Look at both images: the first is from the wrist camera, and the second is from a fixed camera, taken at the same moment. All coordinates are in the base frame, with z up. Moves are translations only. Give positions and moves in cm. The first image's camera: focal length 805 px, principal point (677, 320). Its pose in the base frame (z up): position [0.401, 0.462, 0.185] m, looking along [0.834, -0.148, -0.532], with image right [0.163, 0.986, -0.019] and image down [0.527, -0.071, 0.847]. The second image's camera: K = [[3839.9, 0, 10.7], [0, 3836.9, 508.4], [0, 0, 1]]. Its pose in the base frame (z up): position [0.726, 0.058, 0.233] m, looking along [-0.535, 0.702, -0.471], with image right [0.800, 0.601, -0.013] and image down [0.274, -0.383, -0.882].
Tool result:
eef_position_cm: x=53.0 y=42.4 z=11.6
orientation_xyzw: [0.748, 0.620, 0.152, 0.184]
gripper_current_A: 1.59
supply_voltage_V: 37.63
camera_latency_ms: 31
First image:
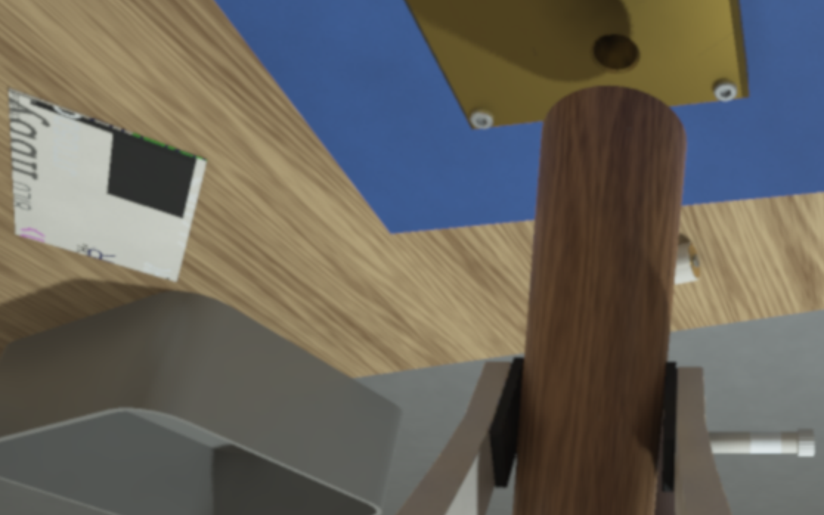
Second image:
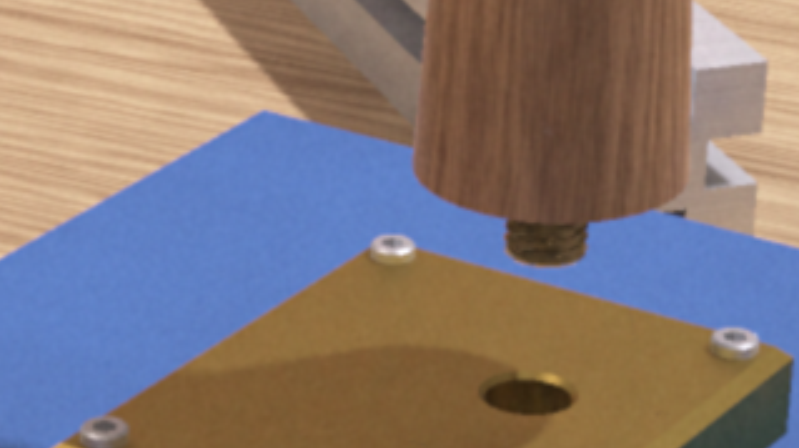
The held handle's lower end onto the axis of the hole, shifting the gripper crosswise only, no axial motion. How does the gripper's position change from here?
x=0.0 y=-0.2 z=0.0
